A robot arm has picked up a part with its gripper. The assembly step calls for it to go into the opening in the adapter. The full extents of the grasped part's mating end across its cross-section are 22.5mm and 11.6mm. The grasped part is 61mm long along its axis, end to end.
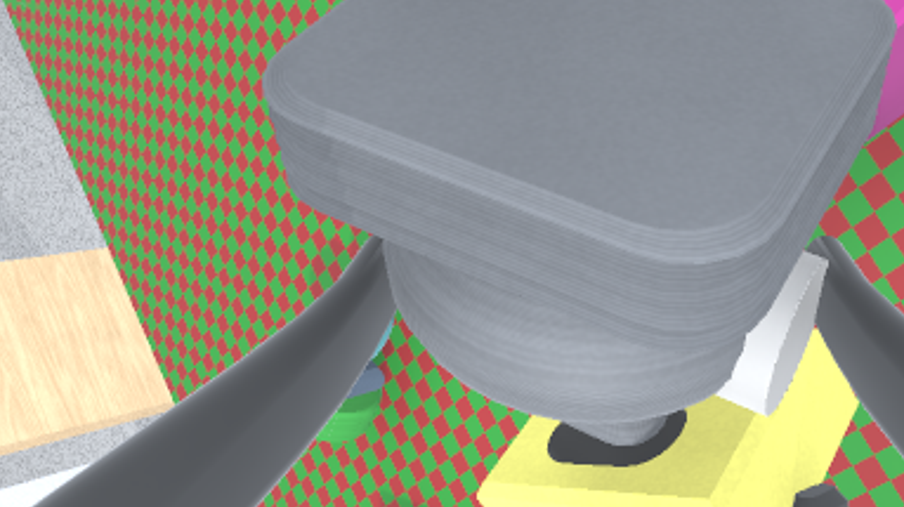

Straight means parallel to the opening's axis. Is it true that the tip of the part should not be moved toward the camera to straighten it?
No
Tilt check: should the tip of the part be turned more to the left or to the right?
right
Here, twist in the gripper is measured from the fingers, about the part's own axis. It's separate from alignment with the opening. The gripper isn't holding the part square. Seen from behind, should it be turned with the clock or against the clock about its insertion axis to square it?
It should be turned against the clock.
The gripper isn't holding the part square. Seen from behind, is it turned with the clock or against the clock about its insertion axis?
It's turned with the clock.
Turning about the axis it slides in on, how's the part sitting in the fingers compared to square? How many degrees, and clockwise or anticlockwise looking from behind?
28 degrees clockwise
